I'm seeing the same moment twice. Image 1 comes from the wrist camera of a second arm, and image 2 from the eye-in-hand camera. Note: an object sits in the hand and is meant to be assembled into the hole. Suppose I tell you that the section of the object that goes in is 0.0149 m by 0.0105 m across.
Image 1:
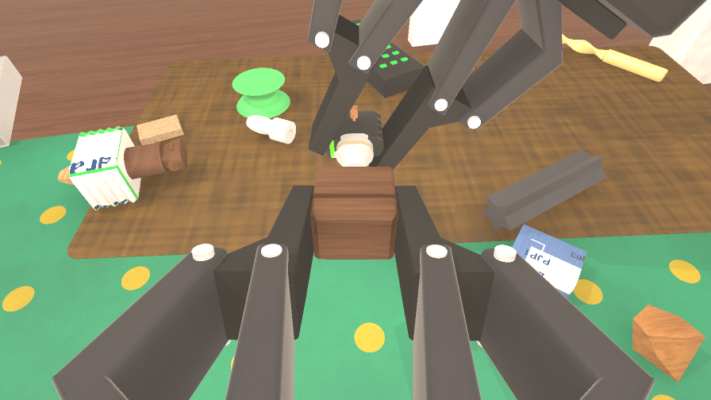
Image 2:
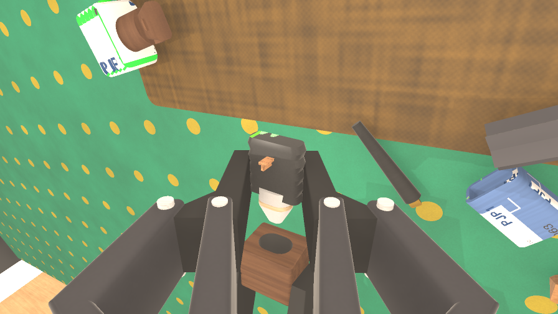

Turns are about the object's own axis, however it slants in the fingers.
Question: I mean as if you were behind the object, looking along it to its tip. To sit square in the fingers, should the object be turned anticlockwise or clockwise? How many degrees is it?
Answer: Anticlockwise, 32°
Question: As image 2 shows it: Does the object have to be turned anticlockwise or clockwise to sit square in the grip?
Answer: Anticlockwise
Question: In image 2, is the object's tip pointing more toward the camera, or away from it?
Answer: Away
